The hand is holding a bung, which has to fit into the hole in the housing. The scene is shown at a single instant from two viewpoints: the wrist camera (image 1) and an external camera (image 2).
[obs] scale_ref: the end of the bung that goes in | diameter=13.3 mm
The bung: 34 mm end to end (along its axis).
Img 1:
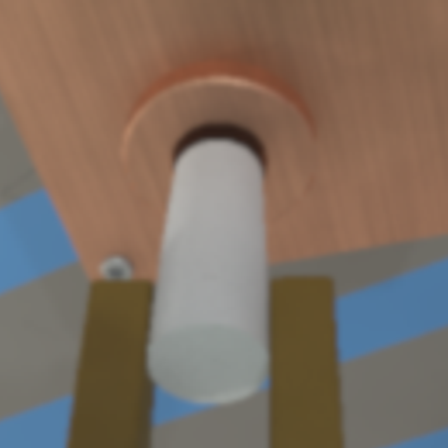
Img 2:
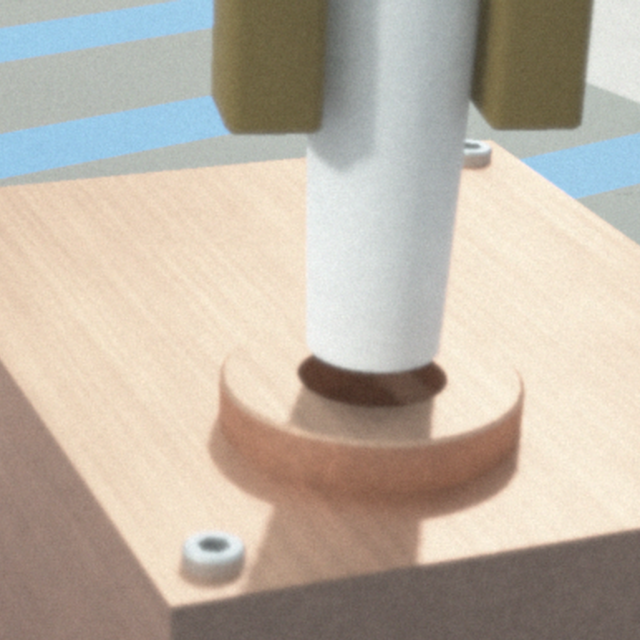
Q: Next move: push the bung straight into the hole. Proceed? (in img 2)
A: Yes. It's lined up and straight, so slide it straight in.
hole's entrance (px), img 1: [219, 160]
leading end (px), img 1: [218, 175]
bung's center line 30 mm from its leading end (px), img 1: [209, 337]
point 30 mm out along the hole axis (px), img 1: [211, 318]
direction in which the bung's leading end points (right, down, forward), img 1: [-0.05, -0.72, 0.69]
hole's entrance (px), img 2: [372, 375]
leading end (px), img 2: [373, 344]
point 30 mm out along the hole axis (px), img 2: [392, 48]
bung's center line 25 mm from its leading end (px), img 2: [390, 71]
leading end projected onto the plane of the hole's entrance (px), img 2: [371, 375]
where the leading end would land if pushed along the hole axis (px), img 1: [219, 161]

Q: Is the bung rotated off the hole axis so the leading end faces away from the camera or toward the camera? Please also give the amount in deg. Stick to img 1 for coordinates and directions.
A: 0°
